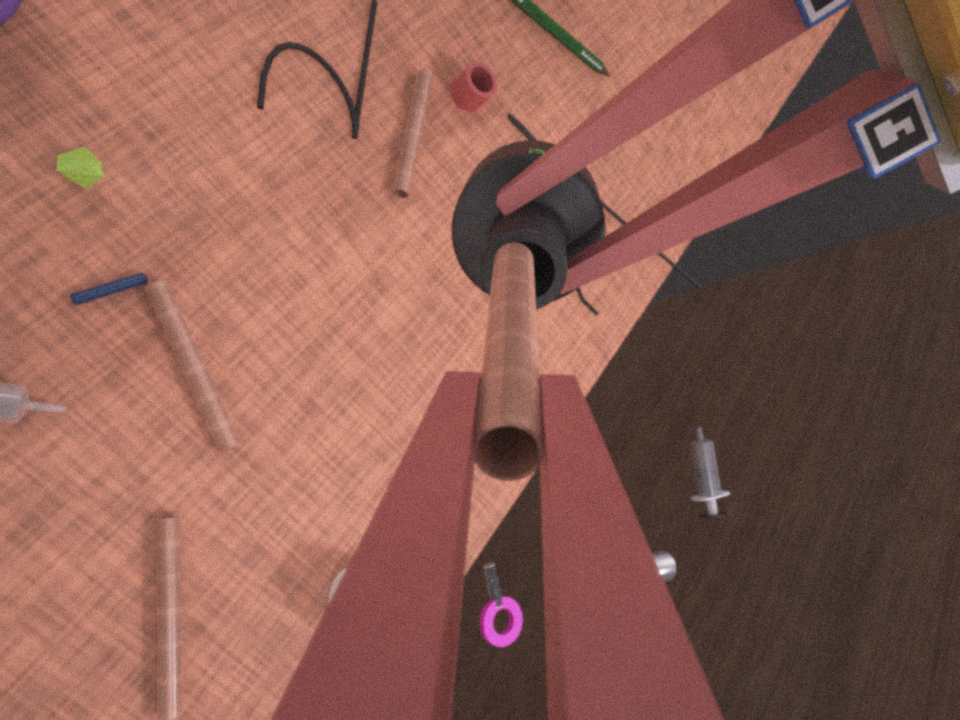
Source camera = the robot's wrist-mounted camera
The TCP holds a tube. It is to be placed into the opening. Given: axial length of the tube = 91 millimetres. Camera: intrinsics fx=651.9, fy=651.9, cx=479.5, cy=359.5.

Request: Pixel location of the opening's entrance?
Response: (523, 272)

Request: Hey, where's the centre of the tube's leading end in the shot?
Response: (513, 261)

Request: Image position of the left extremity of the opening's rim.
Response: (492, 268)

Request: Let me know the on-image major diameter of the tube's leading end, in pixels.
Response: 39

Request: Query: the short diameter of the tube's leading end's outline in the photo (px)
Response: 37

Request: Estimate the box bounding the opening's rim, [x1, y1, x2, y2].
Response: [492, 241, 555, 301]

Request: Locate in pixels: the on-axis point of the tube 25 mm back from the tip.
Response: (512, 294)

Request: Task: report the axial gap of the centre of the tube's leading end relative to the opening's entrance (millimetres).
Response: 2.0

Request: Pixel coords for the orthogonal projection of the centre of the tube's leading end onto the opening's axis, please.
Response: (523, 274)

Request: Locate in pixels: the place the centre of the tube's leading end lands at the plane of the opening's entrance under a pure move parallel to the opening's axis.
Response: (514, 259)

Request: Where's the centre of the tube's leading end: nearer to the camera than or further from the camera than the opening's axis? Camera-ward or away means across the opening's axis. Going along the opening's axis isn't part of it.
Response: Nearer

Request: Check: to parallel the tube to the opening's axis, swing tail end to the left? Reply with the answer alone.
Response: Yes

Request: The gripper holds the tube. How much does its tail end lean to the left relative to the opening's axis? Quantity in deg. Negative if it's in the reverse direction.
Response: -2

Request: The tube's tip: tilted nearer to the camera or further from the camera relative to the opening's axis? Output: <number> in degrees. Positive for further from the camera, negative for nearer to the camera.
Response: 1
